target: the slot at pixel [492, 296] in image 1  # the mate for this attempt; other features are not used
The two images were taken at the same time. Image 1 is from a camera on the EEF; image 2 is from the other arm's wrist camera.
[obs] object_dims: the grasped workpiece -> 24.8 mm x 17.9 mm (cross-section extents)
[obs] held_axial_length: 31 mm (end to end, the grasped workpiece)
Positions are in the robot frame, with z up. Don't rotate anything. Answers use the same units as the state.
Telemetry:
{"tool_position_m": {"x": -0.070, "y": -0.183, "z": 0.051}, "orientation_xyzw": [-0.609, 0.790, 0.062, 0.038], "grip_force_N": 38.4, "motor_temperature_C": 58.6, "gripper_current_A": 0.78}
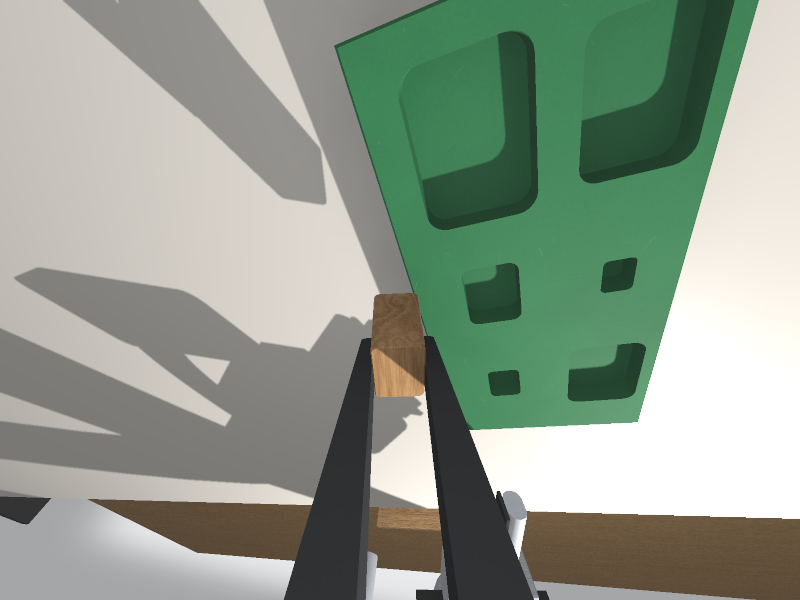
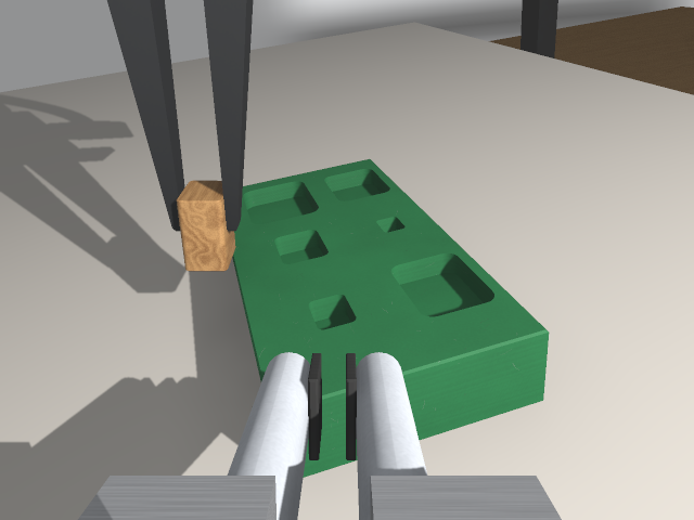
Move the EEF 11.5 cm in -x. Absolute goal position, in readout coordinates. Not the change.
{"x": -0.185, "y": -0.183, "z": 0.051}
